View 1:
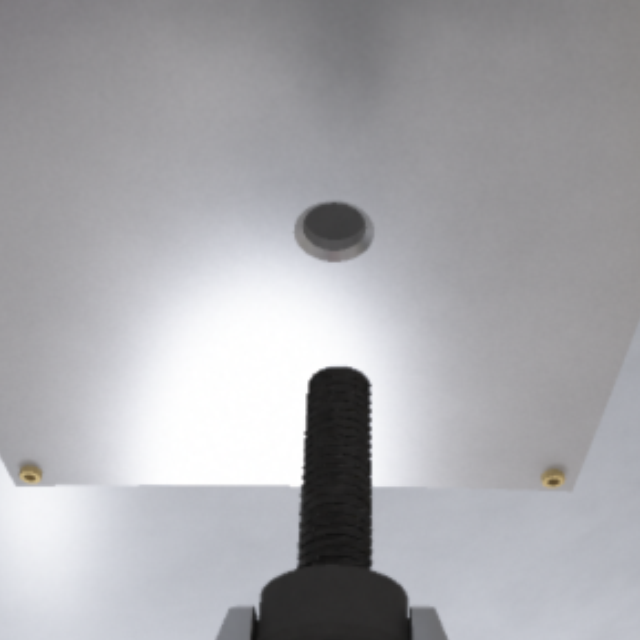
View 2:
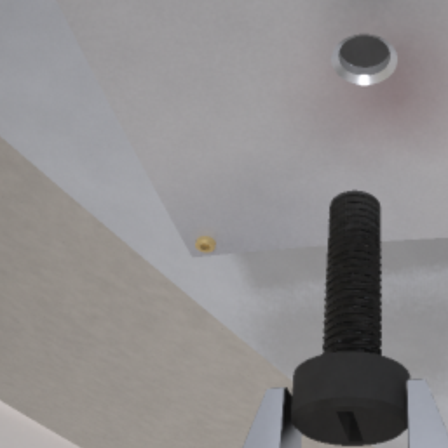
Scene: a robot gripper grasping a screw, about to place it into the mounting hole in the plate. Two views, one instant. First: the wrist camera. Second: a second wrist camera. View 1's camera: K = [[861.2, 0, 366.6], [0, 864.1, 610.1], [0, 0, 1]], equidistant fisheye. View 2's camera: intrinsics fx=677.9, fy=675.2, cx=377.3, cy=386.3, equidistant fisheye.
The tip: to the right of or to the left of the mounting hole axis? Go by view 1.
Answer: Right
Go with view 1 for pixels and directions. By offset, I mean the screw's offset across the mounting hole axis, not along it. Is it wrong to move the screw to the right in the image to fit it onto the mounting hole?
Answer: Yes
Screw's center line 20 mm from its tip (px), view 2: (352, 318)
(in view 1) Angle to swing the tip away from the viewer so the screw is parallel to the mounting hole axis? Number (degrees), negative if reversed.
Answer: 0
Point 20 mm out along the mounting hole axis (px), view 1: (330, 325)
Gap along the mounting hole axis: 33.2 mm
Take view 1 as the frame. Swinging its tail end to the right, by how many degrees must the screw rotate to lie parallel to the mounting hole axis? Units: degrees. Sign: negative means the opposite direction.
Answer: 0
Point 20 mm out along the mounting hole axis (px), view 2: (362, 132)
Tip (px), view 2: (355, 206)
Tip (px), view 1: (338, 385)
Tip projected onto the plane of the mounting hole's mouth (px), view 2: (358, 73)
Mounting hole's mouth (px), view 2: (364, 60)
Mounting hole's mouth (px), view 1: (334, 232)
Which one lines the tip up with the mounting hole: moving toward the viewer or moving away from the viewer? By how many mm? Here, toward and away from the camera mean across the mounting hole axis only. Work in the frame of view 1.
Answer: 3.0 mm away
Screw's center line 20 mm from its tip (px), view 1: (335, 525)
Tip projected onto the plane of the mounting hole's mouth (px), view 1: (343, 217)
